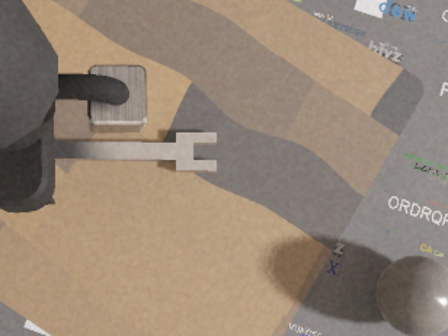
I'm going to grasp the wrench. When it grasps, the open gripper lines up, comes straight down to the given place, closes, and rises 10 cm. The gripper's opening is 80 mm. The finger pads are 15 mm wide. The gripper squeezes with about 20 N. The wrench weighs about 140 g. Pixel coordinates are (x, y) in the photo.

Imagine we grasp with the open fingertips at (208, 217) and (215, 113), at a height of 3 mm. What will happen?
It's held firmly, and lifts cleanly.
